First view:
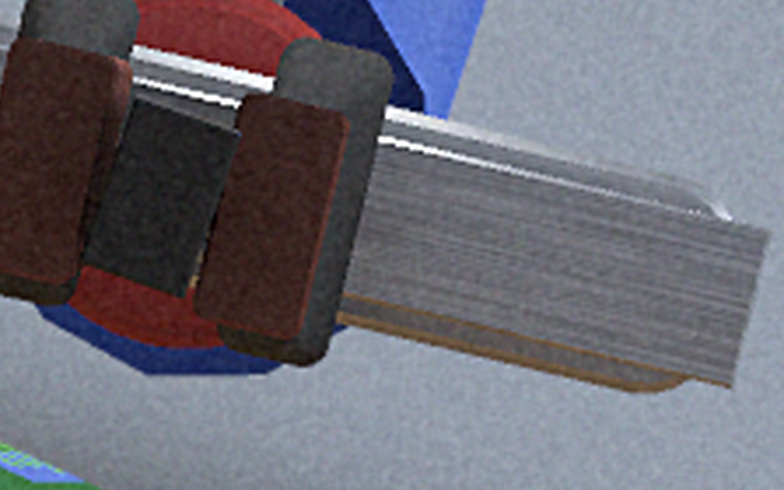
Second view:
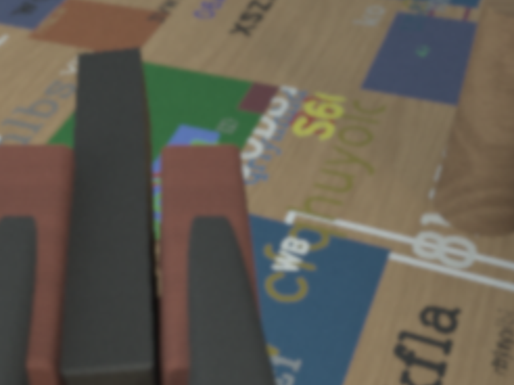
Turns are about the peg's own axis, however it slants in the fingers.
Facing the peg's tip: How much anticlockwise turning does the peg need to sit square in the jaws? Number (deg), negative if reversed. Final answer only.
6

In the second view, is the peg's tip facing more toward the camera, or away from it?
Away
